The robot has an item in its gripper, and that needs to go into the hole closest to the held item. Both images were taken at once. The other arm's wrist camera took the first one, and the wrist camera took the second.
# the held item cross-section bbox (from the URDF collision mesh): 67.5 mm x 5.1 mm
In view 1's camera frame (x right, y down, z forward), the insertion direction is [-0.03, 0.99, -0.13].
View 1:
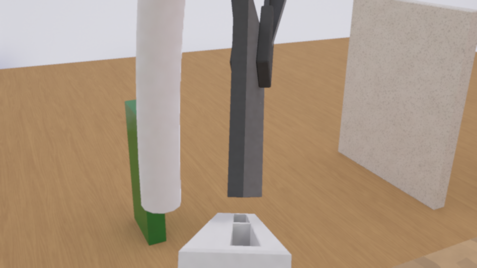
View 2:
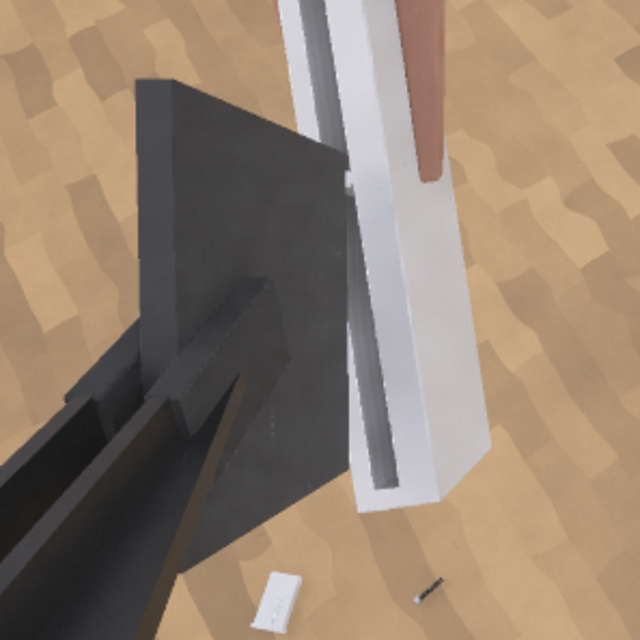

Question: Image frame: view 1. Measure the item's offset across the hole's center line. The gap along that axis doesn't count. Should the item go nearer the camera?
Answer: No
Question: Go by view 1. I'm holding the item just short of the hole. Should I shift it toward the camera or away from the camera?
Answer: I should shift it away from the camera.
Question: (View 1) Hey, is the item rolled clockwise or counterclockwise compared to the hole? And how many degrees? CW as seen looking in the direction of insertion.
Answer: 8.1 degrees clockwise
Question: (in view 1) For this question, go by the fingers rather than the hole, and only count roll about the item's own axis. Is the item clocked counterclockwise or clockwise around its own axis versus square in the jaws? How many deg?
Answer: 0.0 degrees
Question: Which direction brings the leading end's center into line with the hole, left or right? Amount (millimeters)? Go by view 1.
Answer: 2.5 mm left
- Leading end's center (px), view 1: (247, 197)
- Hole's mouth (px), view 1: (240, 217)
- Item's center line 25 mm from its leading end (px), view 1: (249, 133)
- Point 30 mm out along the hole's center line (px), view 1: (242, 143)
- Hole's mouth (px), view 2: (363, 339)
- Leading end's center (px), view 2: (336, 312)
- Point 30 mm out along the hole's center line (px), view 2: (315, 348)
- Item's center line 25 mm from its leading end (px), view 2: (291, 316)
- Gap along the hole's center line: 8.2 mm
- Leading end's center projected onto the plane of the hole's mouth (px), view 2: (348, 311)
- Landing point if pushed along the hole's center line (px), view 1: (247, 218)
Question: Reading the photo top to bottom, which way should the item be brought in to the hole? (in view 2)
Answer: Toward the bottom
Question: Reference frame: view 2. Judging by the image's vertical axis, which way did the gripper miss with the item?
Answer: Up
